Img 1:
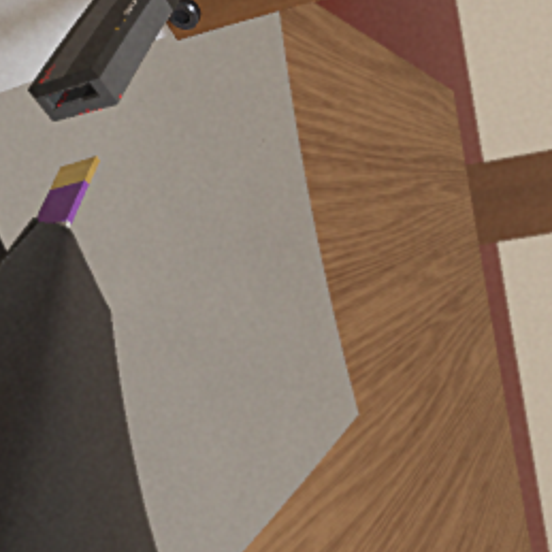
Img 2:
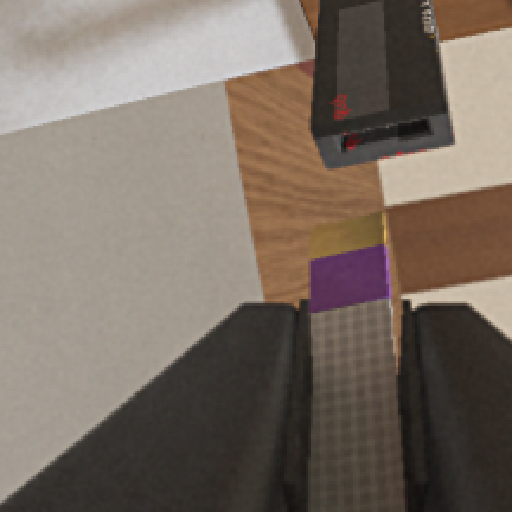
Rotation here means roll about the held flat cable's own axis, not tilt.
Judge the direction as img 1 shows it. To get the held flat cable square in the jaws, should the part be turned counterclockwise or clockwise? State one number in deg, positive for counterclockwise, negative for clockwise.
-18.0
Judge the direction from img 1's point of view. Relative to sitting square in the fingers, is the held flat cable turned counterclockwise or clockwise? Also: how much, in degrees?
counterclockwise, 18.0°
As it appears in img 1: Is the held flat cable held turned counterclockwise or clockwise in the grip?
counterclockwise
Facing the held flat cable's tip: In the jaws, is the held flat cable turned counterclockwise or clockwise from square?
clockwise
